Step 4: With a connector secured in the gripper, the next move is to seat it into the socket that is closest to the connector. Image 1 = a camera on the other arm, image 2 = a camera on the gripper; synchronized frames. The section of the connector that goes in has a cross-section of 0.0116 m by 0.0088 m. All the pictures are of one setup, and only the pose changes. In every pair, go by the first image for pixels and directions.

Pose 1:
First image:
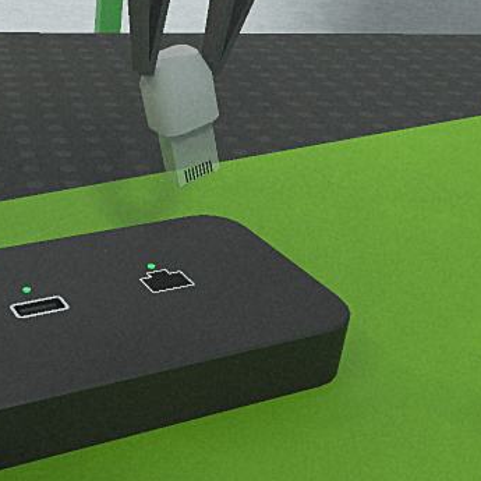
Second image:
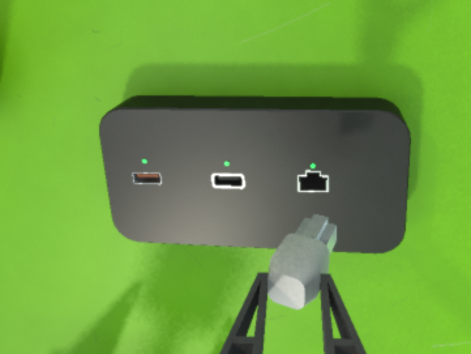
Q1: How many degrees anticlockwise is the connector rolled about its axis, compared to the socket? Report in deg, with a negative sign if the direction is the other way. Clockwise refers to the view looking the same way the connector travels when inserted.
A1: -2
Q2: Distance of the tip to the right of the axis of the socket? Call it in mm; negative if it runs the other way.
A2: 3
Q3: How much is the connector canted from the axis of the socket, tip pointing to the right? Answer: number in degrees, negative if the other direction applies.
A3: 15
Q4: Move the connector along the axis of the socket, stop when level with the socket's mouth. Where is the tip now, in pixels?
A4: (180, 279)
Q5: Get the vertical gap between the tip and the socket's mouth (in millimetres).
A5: 31

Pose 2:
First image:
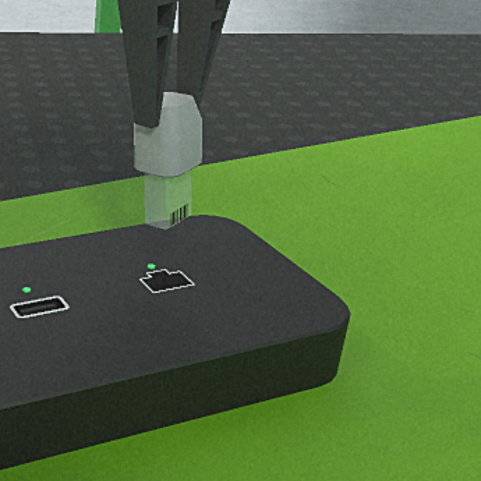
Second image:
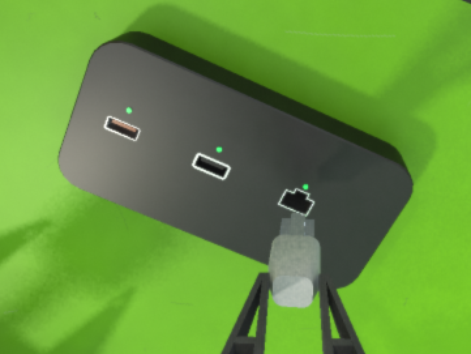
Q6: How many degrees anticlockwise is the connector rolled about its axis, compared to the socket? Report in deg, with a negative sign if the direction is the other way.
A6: 25
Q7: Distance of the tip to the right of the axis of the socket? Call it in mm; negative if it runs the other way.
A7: -1
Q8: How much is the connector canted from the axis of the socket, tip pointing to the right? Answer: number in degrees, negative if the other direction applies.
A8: 6
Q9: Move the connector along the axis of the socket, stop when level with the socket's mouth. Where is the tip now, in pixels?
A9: (161, 277)
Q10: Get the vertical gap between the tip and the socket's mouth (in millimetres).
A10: 17

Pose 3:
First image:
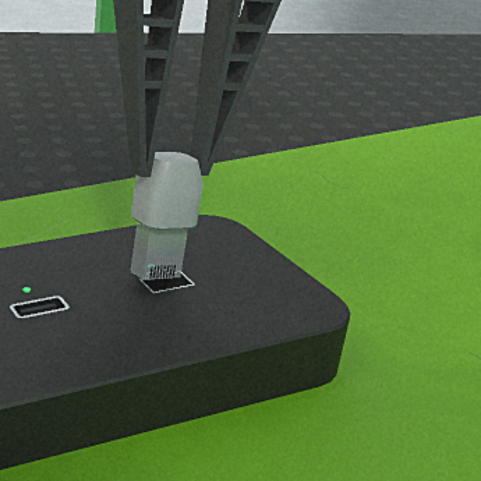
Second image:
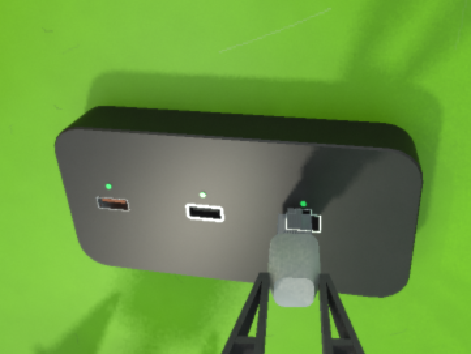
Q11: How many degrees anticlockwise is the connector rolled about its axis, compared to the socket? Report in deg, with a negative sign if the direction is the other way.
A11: 0
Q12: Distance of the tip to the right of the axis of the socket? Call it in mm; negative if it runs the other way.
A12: -3
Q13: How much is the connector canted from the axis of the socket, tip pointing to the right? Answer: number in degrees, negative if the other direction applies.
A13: -2
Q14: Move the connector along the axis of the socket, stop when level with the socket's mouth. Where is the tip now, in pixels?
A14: (154, 280)
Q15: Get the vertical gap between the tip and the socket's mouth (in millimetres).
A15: 2
